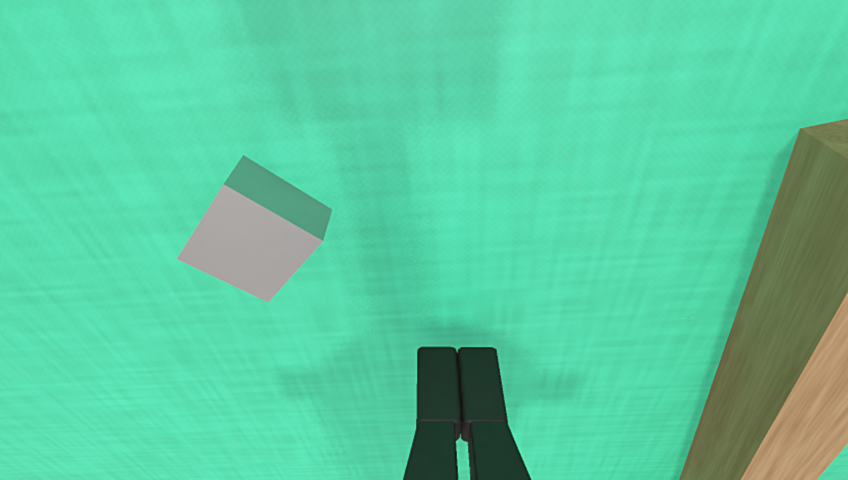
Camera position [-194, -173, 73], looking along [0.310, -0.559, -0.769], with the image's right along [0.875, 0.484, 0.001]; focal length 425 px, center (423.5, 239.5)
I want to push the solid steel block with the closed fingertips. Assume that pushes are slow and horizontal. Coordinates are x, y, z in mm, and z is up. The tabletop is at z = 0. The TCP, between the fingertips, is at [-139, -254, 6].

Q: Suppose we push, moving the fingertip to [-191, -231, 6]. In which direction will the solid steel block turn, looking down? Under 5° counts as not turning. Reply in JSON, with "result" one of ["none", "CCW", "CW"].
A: {"result": "CCW"}

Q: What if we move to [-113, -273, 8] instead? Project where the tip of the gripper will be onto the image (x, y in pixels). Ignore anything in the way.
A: [496, 419]
